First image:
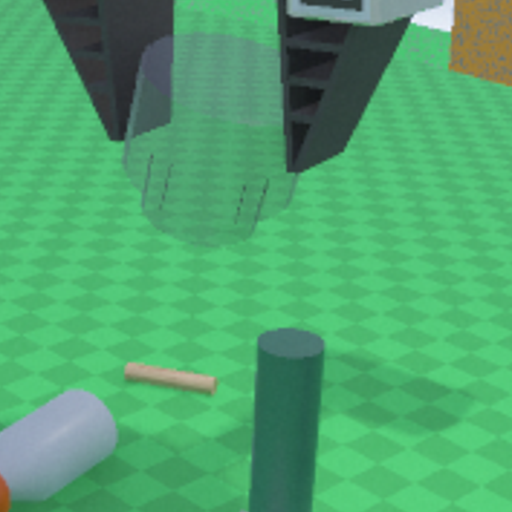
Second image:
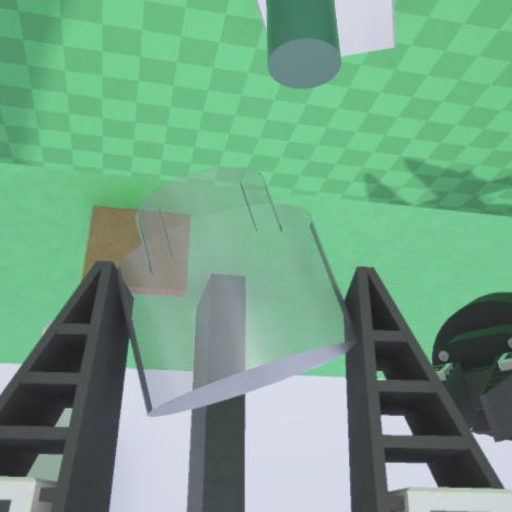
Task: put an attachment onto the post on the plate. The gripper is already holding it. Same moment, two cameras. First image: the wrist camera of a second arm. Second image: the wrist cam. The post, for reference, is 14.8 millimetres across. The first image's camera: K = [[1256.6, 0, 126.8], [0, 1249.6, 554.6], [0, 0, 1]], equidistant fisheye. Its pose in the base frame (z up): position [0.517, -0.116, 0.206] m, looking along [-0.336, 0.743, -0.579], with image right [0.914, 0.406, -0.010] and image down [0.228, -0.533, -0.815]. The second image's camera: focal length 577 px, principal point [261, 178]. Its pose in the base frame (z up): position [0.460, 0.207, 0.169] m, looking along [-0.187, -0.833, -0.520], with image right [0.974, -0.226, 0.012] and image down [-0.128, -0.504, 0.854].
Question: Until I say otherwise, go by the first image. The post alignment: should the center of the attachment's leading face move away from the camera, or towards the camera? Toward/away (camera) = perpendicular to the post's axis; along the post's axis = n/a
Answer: Towards

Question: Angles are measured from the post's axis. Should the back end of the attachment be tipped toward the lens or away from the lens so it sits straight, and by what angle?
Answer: Away from the lens, 15°

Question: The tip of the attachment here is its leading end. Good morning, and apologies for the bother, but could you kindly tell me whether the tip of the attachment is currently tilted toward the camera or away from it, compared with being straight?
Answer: Away

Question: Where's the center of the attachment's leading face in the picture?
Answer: [198, 212]

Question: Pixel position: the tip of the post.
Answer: [291, 342]

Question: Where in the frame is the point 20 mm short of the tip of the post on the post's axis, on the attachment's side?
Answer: [296, 256]

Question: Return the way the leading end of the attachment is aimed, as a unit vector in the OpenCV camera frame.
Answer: [-0.16, 0.62, 0.77]

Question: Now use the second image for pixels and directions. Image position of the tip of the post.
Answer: [304, 65]

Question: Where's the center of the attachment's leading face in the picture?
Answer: [201, 199]

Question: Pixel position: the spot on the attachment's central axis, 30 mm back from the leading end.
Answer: [250, 358]

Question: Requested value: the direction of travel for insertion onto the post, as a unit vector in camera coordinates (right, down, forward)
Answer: [-0.01, -0.85, 0.52]

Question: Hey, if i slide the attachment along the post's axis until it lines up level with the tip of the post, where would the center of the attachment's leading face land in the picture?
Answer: [206, 86]

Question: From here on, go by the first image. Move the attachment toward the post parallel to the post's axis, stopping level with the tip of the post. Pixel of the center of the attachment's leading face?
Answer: [196, 328]

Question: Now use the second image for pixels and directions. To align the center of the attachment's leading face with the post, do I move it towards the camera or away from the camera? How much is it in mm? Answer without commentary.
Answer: Towards, 7 mm

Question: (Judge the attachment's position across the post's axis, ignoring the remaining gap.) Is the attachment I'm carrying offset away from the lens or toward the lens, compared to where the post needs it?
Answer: It's offset away from the lens.
